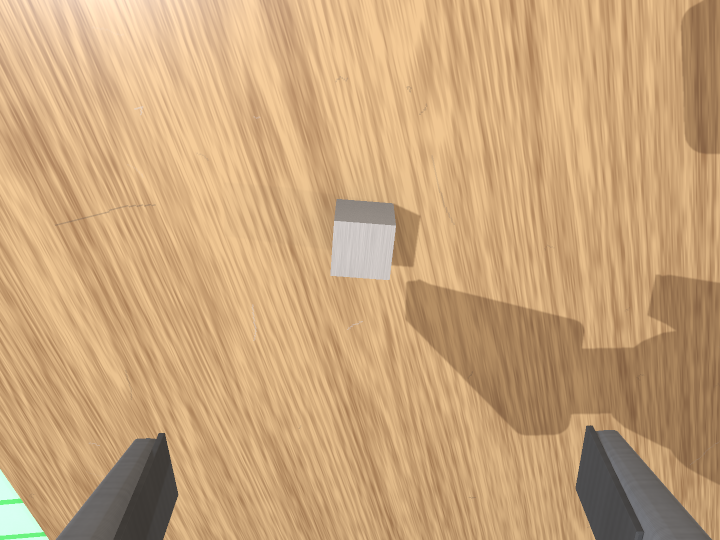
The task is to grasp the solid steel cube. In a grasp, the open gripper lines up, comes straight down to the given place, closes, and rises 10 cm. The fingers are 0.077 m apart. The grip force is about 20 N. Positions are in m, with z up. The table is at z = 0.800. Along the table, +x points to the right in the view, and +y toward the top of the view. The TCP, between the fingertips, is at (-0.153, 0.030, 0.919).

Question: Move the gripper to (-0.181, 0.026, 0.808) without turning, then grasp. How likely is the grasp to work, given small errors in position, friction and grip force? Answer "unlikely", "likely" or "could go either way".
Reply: likely
